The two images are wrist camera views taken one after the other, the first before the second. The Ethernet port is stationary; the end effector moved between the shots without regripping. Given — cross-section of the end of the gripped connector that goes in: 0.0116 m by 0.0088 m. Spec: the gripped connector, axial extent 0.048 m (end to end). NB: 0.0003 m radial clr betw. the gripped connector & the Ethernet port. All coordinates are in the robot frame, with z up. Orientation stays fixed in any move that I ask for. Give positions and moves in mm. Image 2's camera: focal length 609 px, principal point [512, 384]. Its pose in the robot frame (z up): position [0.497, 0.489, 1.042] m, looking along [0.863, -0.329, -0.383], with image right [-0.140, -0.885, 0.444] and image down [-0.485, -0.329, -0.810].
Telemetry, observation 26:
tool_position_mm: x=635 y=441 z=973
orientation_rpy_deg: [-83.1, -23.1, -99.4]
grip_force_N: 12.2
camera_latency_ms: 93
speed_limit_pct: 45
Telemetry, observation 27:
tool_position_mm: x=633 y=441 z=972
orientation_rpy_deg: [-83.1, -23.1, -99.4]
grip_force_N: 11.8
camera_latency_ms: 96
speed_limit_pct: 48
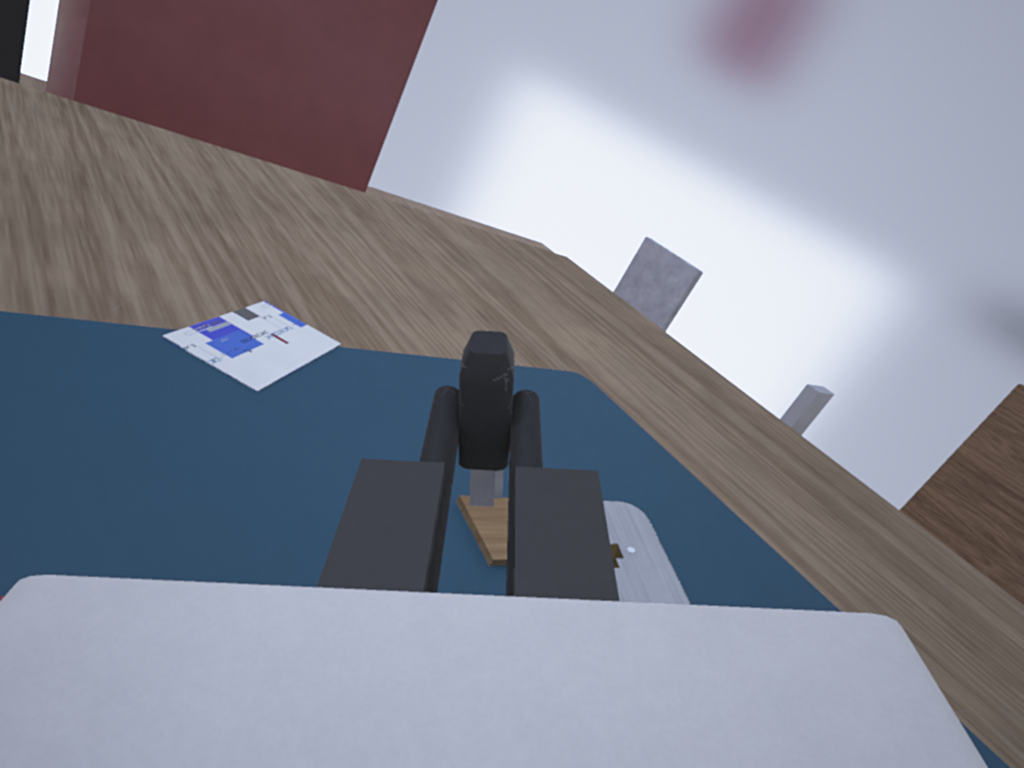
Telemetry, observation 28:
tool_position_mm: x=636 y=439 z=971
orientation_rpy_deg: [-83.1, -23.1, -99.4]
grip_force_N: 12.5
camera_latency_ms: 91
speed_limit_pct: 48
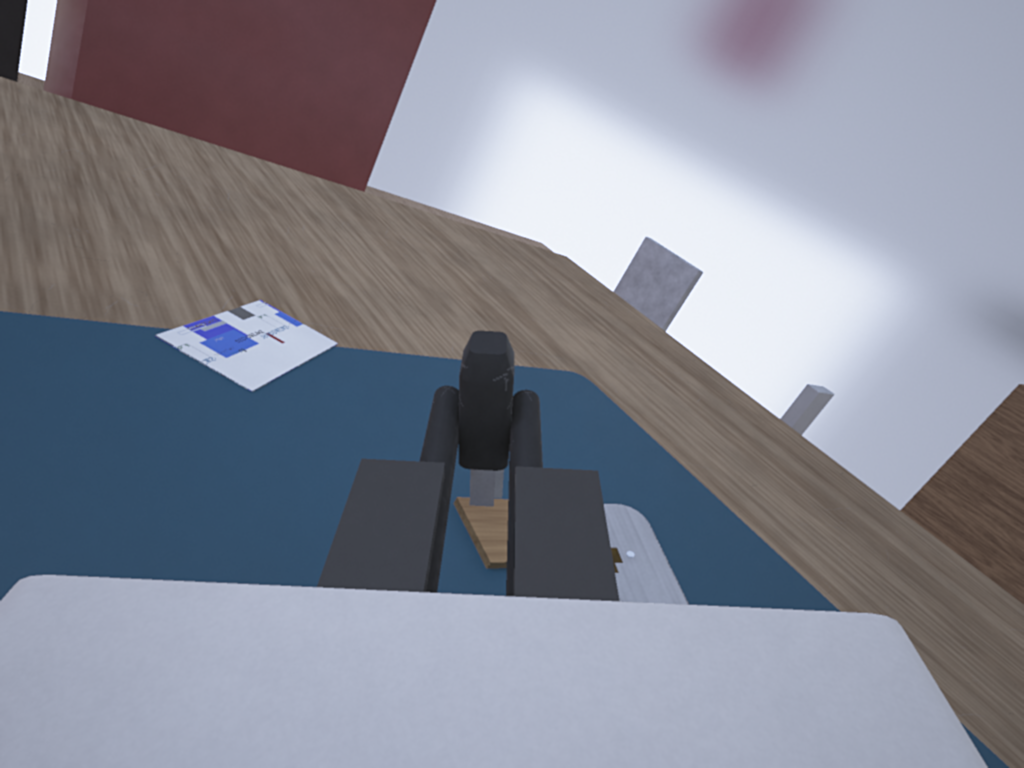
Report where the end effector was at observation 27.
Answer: x=633 y=441 z=972
